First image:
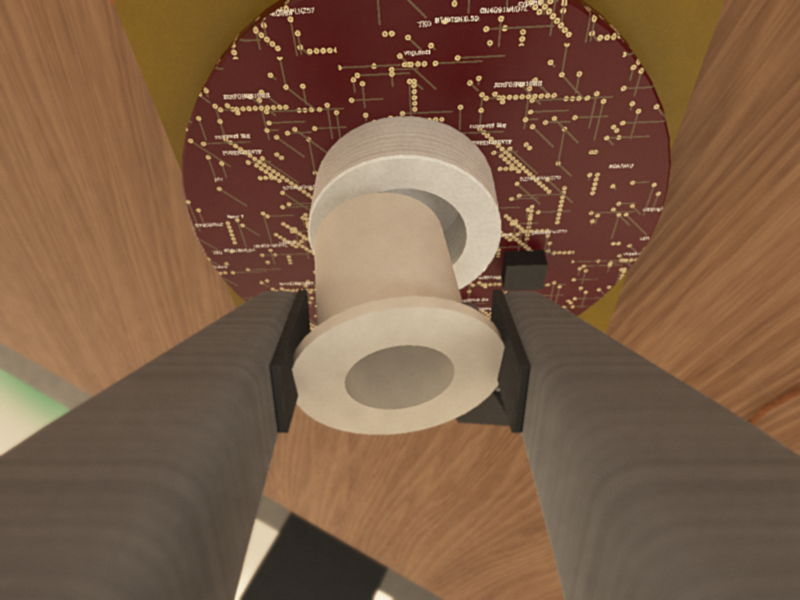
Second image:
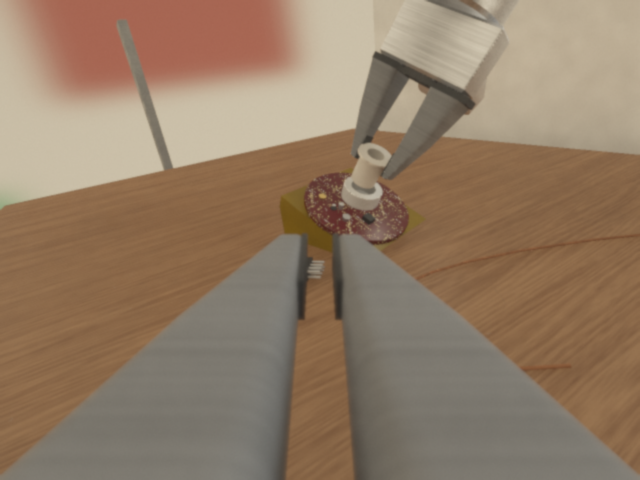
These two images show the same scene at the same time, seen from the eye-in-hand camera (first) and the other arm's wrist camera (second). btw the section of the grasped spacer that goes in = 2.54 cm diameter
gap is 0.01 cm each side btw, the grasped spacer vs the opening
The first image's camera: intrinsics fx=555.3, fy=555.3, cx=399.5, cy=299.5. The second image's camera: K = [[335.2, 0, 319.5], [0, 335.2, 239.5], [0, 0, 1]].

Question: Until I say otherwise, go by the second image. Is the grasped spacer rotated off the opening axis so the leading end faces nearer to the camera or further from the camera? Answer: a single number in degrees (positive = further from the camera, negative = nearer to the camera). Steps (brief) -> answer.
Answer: Leading end at (363, 179)
30 mm back along its center line: (375, 155)
If it were straight, that would be at (372, 153)
The difference has a component of 1.0 px nearer to the camera
At about 0.49 px/mm, that's 1.0 / 0.49 = 2.0 mm
Its back end leans asin(2.0 / 30) = 4° that way, so its leading end points further from the camera
Answer: 4
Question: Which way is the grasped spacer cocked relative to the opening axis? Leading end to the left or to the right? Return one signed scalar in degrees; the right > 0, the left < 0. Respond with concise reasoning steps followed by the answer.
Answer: Leading end at (363, 179)
30 mm back along its center line: (375, 155)
If it were straight, that would be at (372, 153)
The difference has a component of 3.5 px to the right
At about 1.06 px/mm, that's 3.5 / 1.06 = 3.3 mm
Its back end leans asin(3.3 / 30) = 6° that way, so its leading end points to the left
Answer: -6
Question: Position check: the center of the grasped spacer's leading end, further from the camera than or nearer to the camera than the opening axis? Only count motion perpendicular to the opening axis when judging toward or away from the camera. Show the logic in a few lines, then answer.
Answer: The second image: leading end at (363, 179), opening at (363, 187)
The first image: leading end at (379, 245), opening at (404, 239)
Let g be the gap along the axis, d the offset away from the second image's camera, and s the offset to the right in the second image
s ≈ -2.7 mm
In the second image it looks 6.7 mm out along the axis: 0.85 g + 0.53 d = 6.7
In the first image it looks 1.1 mm out along the axis: 0.66 g - 0.64 d - 0.39 s = 1.1
Solving: g = 4.8 mm, d = 4.9 mm
Answer: further
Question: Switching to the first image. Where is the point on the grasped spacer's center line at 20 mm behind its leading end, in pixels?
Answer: (391, 322)
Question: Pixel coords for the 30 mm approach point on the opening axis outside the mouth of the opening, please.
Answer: (404, 357)
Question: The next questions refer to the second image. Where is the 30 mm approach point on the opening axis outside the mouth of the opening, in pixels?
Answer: (372, 161)
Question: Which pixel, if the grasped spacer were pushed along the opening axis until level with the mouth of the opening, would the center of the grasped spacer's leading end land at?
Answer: (361, 183)
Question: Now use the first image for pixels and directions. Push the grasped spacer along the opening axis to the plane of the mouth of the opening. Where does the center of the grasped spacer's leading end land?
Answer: (380, 229)
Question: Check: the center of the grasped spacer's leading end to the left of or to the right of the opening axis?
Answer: left
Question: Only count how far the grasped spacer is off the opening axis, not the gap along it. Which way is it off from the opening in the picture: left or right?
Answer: Left
